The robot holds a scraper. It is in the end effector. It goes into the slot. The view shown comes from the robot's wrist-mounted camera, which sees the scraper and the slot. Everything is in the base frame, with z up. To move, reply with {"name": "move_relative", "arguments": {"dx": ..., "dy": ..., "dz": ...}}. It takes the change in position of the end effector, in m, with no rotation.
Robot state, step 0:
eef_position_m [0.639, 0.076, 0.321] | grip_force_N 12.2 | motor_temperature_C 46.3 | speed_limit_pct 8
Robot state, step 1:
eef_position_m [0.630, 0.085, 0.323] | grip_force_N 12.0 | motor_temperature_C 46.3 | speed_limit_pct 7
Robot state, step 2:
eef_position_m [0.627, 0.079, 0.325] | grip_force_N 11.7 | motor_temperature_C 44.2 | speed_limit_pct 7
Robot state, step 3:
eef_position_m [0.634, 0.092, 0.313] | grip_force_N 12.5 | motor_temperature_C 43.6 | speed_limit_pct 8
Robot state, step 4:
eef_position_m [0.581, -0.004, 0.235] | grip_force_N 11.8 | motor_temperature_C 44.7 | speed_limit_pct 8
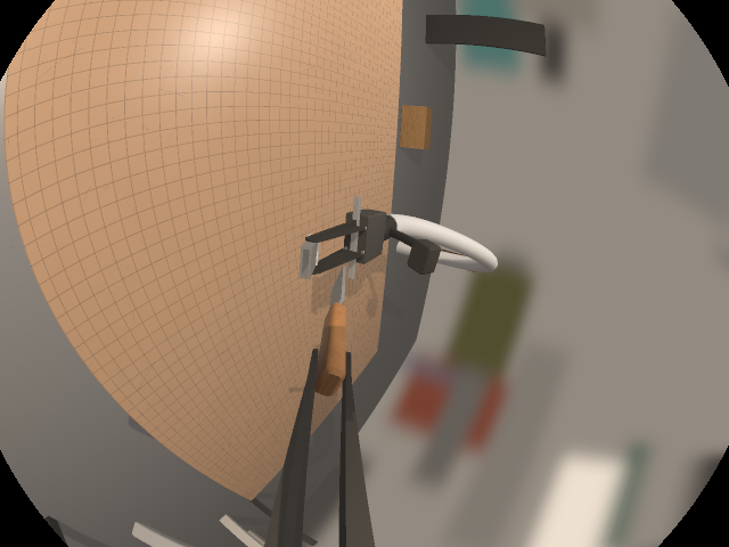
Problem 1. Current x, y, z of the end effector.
[0.581, -0.004, 0.235]

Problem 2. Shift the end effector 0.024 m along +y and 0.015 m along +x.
{"name": "move_relative", "arguments": {"dx": 0.015, "dy": 0.024, "dz": 0.000}}
